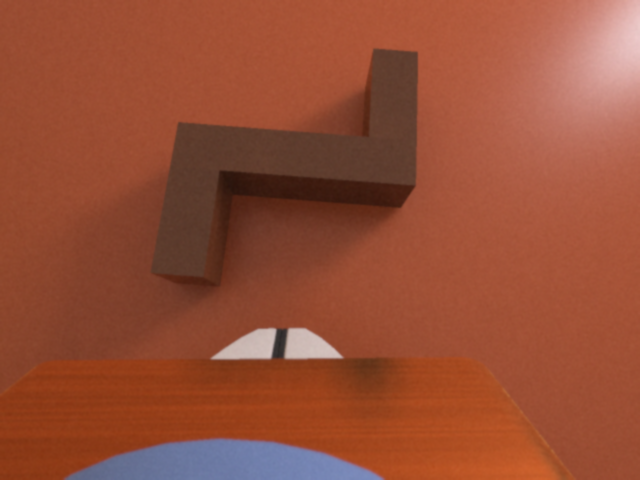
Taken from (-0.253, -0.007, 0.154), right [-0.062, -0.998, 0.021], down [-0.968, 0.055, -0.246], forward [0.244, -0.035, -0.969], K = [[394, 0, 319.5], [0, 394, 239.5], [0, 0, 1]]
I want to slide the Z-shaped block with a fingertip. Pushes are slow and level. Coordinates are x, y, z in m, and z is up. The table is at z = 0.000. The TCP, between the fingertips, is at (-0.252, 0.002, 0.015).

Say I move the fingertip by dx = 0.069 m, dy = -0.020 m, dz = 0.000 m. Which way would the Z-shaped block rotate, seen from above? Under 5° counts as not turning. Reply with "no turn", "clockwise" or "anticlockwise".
anticlockwise

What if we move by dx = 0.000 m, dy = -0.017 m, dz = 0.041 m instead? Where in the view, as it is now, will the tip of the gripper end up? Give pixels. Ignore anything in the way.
(340, 331)
